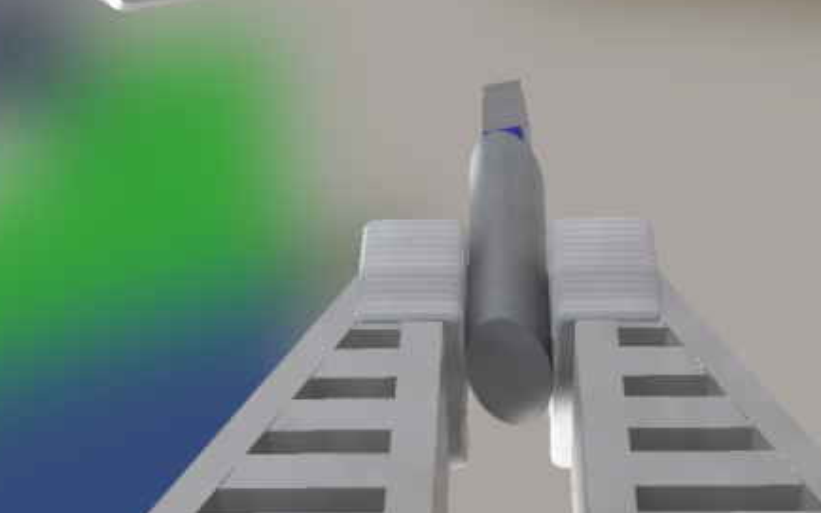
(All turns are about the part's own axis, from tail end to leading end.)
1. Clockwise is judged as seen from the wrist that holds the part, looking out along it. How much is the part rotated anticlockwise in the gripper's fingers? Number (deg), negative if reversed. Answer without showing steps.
+11
